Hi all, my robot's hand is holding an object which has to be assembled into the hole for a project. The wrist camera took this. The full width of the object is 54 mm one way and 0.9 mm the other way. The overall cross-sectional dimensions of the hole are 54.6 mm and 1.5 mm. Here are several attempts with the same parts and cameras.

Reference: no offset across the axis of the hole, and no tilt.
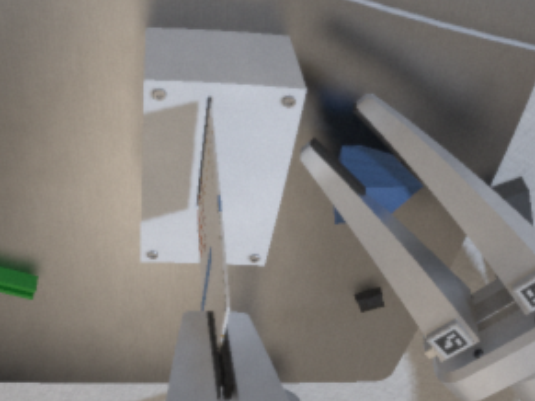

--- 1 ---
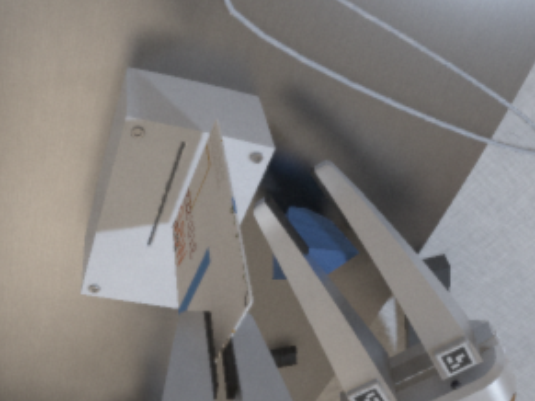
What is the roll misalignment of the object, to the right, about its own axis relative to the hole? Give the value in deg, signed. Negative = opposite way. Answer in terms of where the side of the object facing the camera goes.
1
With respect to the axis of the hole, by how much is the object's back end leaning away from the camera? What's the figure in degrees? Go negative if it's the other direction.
1
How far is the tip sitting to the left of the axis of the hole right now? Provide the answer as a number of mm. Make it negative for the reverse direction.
-12.0
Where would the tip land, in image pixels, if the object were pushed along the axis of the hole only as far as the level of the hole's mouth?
[193, 171]

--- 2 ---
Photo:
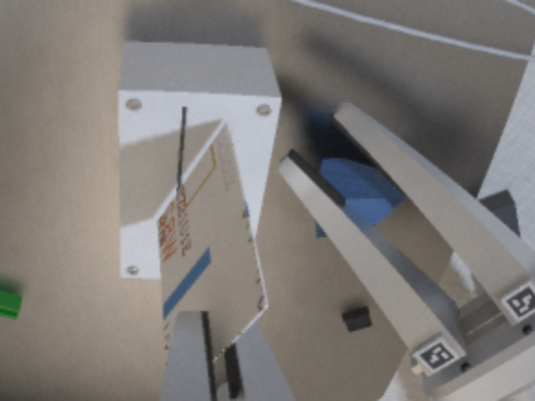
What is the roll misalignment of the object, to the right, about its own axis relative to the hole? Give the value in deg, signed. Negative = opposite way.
25
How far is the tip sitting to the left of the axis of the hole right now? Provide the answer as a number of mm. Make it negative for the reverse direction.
-3.8
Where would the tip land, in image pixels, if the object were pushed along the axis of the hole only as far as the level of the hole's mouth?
[190, 169]

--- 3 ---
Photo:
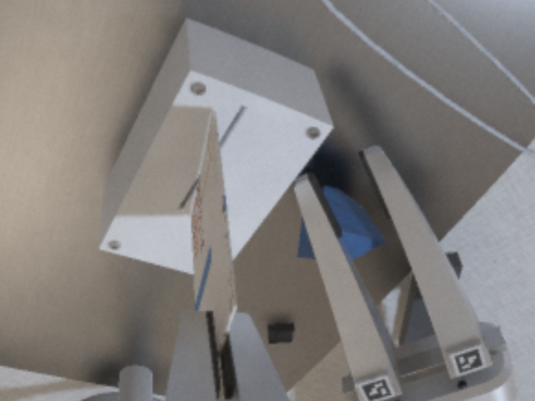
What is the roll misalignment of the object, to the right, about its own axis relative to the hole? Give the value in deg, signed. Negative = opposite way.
-16
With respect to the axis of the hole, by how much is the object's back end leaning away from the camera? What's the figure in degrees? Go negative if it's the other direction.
0
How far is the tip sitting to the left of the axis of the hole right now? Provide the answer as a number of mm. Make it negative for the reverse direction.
3.2
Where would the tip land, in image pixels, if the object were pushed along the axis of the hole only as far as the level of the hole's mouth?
[202, 165]

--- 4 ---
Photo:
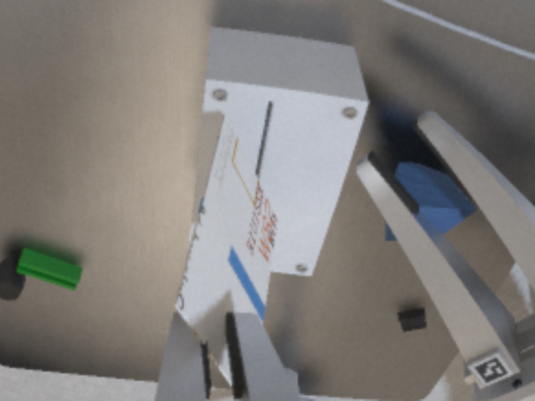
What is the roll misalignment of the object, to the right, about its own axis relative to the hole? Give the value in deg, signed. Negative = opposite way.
-29
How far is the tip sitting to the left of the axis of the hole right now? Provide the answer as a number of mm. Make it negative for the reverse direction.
2.6
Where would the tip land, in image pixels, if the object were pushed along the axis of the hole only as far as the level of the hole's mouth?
[252, 163]

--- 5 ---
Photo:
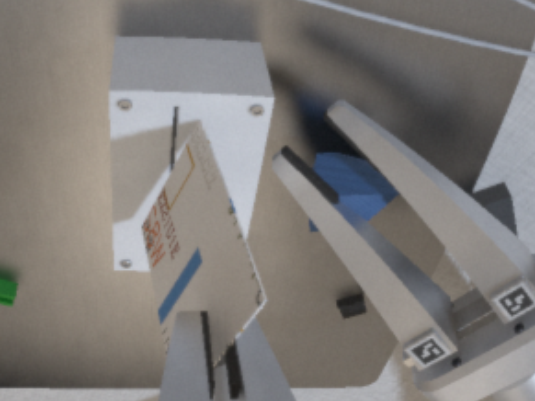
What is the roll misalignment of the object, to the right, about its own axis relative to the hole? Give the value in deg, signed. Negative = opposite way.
22
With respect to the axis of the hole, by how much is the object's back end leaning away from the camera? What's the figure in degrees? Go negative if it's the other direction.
-3
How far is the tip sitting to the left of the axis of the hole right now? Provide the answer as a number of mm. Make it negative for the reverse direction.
1.1
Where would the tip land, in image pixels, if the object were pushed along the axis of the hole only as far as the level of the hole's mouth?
[169, 170]

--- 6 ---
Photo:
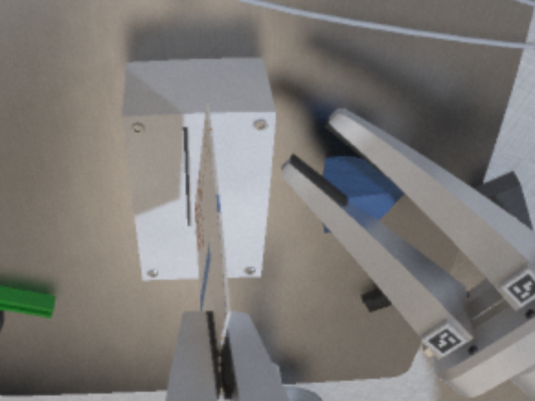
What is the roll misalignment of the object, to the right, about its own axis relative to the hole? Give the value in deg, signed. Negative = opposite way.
5
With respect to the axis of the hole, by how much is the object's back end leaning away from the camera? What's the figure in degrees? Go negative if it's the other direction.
2
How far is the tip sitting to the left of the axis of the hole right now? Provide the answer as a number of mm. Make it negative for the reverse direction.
-5.8
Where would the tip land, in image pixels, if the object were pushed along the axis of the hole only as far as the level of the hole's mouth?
[199, 142]
